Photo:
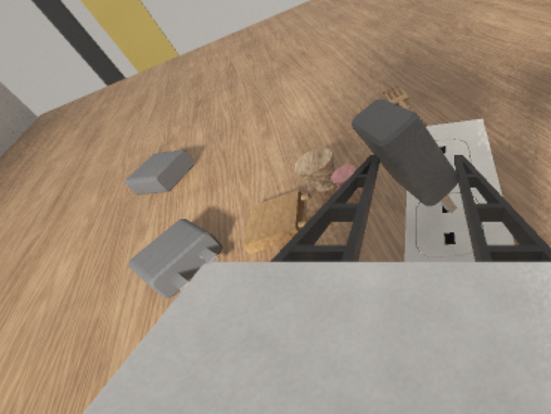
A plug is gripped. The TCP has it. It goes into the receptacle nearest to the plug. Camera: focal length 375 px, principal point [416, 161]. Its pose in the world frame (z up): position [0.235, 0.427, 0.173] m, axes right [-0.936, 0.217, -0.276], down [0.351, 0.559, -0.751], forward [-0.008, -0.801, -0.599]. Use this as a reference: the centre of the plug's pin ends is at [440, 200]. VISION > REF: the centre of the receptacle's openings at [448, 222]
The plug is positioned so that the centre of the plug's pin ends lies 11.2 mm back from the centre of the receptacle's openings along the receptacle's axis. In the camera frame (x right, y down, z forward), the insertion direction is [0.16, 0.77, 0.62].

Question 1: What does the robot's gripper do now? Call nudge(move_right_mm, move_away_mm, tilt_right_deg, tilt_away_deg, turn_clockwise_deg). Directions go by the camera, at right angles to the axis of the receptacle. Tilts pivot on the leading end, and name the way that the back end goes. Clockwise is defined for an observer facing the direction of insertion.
nudge(2.0, -5.8, 21, -4, 32)
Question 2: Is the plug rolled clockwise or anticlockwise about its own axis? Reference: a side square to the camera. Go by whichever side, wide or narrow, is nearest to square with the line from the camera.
Anticlockwise
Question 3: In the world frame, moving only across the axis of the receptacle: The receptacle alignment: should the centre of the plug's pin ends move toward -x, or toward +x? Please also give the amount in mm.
-x, 1.0 mm
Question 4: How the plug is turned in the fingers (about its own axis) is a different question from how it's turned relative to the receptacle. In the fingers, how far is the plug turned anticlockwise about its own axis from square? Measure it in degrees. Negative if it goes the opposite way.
31
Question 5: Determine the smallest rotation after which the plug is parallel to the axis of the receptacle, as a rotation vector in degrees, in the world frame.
[-7, -20, 0]
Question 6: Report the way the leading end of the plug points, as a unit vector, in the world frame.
[-0.24, 0.09, -0.97]
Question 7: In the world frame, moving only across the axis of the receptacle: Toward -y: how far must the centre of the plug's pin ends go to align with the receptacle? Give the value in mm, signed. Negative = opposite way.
-6.1
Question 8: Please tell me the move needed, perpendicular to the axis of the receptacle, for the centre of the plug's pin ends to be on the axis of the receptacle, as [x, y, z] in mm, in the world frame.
[-1.0, 6.1, -0.3]
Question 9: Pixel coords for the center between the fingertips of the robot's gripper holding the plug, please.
[416, 158]
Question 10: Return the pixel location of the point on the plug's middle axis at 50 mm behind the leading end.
[388, 130]
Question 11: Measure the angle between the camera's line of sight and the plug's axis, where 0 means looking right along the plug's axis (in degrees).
53°
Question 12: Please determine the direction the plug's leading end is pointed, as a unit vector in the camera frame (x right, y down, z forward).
[0.51, 0.70, 0.51]
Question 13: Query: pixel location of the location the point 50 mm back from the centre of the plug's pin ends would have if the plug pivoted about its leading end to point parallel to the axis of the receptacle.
[427, 121]
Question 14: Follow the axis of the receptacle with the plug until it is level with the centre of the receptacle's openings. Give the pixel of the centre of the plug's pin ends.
[443, 215]
